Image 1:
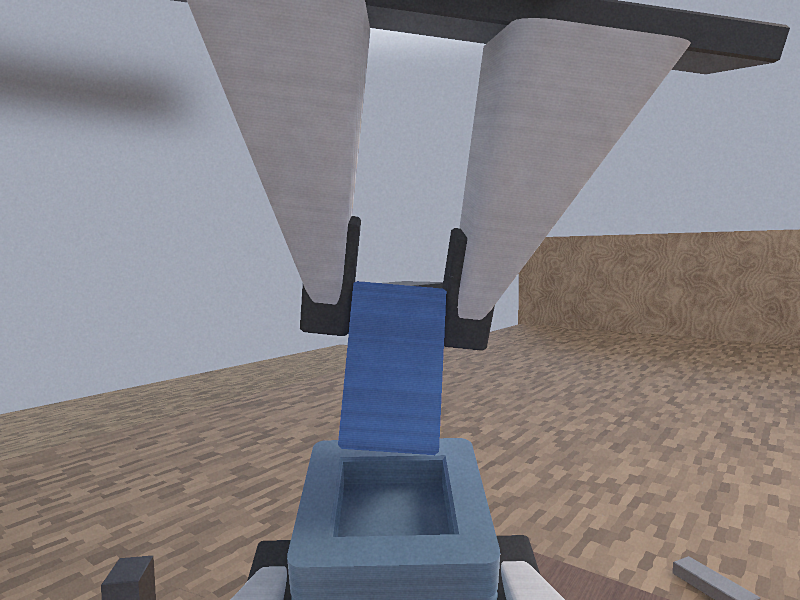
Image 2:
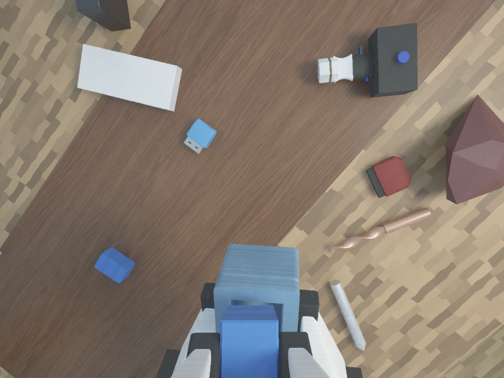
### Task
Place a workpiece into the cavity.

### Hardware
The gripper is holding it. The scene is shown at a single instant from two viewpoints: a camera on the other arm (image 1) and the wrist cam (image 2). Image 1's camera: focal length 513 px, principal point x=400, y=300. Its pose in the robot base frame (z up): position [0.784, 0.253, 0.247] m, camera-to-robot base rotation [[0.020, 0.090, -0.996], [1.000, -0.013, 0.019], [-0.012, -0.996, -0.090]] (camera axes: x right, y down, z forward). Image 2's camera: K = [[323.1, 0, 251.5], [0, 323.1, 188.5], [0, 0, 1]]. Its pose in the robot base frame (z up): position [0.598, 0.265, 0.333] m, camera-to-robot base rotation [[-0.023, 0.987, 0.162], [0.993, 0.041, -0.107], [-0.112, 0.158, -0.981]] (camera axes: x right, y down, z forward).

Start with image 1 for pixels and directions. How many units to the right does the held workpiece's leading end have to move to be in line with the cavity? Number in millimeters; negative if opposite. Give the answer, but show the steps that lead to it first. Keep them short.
Leading end at x=385, y=451, cavity at x=393, y=491
Gap along the axis ≈ 7.3 mm
Pushed straight in, it lands at x=386, y=480
Its miss has a component of 6.8 px to the left
Scale that way ≈ 4.74 px/mm
Offset = 6.8 / 4.74 = 1.4 mm
Answer: 1.4
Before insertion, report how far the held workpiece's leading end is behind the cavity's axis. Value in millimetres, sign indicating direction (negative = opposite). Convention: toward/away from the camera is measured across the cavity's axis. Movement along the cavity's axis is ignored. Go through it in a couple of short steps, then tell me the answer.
Image 1: leading end at x=385, y=451, cavity at x=393, y=491
Image 2: leading end at x=250, y=328, cavity at x=255, y=322
Let g be the gap along the axis, d the offset away from image 1's camera, and s the offset to the right in image 1
s ≈ -1.4 mm
In image 1 it looks 8.0 mm out along the axis: 0.78 g + 0.63 d + 0.01 s = 8.0
In image 2 it looks 2.8 mm out along the axis: 0.71 g - 0.7 d - 0.08 s = 2.8
Solving: g = 7.4 mm, d = 3.6 mm
Answer: 3.6
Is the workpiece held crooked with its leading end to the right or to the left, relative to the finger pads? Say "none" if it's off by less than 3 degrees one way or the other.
none
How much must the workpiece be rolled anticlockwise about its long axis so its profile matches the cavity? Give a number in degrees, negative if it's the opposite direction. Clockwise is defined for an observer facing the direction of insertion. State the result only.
-2
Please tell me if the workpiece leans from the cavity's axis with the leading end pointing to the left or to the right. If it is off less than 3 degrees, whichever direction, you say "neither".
Left
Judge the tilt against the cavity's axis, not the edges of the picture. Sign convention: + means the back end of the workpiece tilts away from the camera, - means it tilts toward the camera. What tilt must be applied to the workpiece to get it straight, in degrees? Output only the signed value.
-34
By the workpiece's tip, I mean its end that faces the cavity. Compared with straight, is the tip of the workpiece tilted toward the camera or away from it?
The tip is tilted 34° toward the camera.
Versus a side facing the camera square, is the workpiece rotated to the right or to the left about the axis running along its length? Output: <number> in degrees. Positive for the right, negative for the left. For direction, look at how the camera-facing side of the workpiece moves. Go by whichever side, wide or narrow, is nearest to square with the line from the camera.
3
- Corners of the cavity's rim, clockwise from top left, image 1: x=343, y=459, x=442, y=457, x=454, y=531, x=332, y=533
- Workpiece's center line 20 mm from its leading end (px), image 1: x=392, y=356
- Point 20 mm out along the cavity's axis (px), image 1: x=392, y=406
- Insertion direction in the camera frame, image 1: [0.01, 0.95, 0.32]
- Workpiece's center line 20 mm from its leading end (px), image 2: x=250, y=341
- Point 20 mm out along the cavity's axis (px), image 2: x=250, y=360
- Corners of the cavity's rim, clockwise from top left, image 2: x=230, y=300, x=281, y=305, x=280, y=343, x=231, y=338
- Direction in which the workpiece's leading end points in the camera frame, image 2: [0.01, 0.20, 0.98]
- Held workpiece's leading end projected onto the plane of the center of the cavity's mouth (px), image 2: x=252, y=316
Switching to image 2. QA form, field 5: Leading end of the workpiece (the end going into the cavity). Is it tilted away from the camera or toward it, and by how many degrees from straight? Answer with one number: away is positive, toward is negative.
34°
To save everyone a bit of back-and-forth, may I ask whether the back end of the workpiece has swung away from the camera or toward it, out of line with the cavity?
Toward
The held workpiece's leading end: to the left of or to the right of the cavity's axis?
Left
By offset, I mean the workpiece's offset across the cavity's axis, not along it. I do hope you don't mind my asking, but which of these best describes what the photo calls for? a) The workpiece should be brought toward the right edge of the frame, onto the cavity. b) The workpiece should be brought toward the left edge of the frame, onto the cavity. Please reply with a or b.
a
